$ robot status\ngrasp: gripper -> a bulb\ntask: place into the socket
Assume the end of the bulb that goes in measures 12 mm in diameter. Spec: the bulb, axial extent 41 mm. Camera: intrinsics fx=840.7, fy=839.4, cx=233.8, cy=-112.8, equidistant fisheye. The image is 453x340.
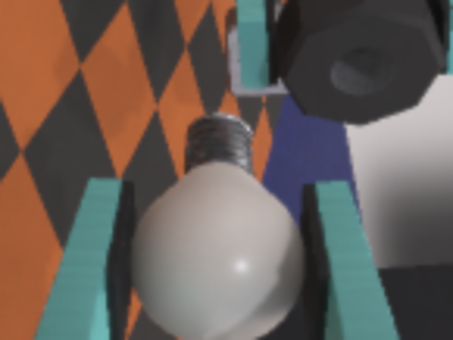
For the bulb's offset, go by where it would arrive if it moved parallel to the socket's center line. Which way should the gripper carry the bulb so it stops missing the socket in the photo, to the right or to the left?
It should carry it to the right.
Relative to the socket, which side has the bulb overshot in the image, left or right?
Left
